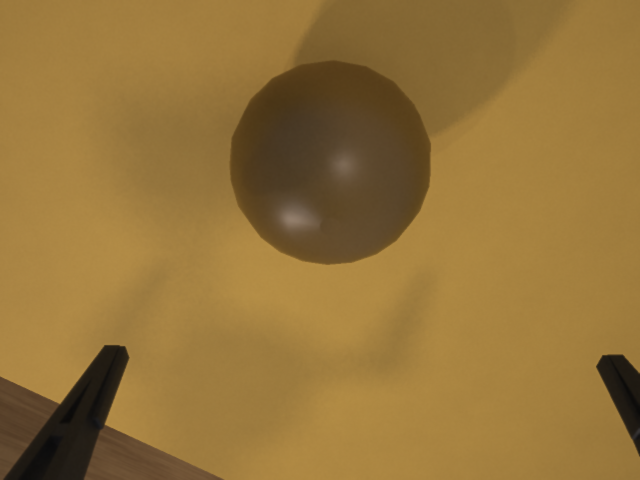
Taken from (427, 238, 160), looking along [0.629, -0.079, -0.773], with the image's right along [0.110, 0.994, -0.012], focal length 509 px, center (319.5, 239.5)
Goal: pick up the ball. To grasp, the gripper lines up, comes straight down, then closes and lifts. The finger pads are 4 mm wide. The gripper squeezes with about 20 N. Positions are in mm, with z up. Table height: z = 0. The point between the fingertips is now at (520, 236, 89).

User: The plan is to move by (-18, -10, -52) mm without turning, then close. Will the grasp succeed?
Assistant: Yes.

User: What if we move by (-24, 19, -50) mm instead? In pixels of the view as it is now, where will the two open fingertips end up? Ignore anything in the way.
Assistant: (222, 138) and (615, 145)
